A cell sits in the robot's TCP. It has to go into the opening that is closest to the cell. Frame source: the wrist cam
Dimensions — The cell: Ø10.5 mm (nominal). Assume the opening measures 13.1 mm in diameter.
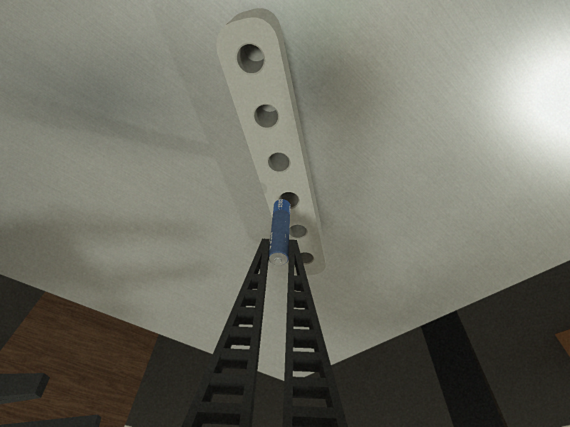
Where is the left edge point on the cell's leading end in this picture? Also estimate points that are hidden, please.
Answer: (273, 205)
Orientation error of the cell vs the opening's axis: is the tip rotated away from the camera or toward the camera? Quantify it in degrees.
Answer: 0 degrees
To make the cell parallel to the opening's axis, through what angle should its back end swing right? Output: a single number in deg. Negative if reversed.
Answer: 0
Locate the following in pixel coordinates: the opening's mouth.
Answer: (288, 200)
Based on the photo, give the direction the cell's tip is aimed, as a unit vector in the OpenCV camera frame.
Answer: [0.04, -0.65, 0.76]
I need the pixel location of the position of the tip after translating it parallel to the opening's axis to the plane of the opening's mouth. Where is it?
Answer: (282, 193)
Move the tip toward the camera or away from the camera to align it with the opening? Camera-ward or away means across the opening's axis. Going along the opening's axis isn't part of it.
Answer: away
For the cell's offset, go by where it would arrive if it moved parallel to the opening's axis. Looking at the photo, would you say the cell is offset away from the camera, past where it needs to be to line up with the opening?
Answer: No
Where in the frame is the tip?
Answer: (282, 205)
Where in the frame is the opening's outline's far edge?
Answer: (288, 208)
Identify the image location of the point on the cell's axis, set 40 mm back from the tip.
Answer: (278, 253)
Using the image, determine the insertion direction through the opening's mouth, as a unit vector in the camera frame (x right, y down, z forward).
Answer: [0.04, -0.65, 0.76]
